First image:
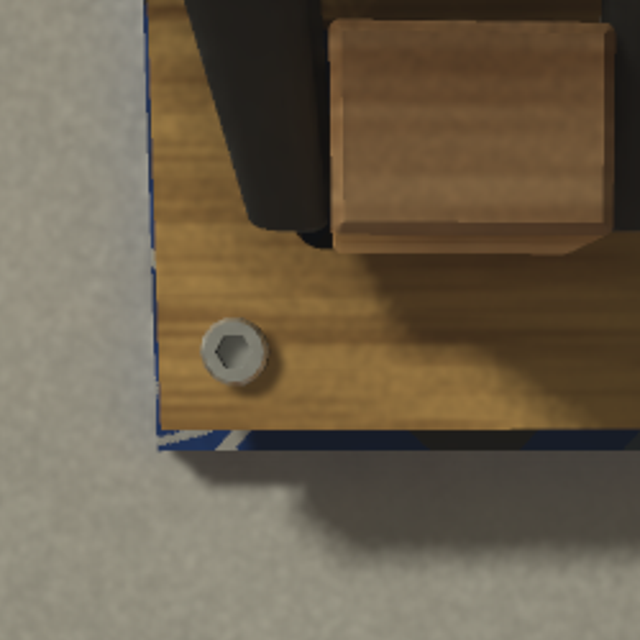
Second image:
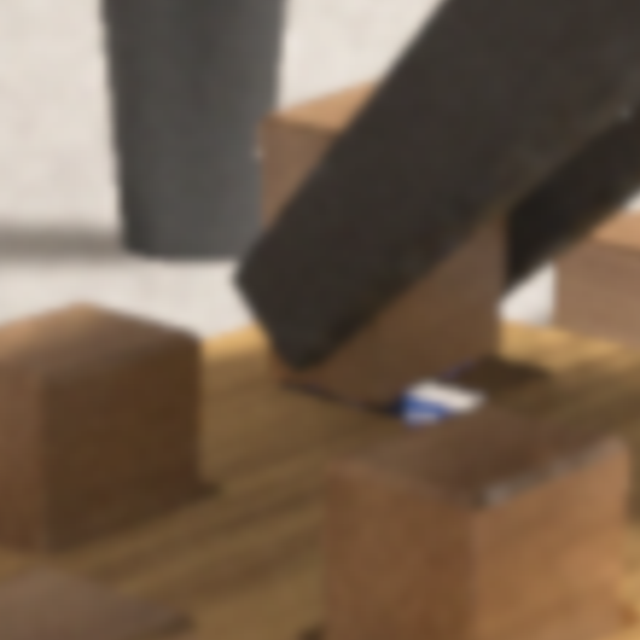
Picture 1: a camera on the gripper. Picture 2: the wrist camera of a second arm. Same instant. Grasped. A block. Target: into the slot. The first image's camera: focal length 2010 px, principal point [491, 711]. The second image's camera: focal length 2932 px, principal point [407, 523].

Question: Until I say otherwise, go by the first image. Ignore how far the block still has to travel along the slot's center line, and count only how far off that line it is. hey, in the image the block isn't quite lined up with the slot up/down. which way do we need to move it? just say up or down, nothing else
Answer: up

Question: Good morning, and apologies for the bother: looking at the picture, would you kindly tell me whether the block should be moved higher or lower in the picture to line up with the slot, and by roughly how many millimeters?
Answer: Higher, by 2.0 mm

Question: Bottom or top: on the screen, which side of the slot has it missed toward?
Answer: bottom

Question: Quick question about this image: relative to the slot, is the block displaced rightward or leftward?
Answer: It's displaced rightward.

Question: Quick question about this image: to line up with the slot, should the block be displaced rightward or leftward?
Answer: It should be displaced leftward.

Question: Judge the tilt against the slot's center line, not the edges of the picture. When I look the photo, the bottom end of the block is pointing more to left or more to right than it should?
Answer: left
